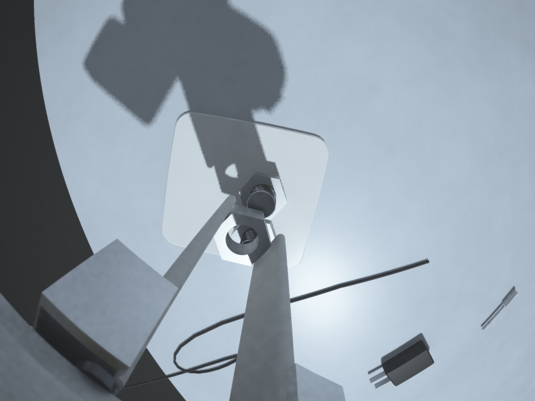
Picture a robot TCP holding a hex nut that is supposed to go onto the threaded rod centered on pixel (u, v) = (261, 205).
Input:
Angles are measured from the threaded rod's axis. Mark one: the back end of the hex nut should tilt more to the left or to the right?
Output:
left

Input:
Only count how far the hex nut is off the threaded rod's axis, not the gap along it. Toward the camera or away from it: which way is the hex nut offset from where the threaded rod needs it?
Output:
Away

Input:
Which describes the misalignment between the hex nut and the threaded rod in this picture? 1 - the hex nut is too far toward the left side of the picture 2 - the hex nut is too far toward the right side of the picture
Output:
1
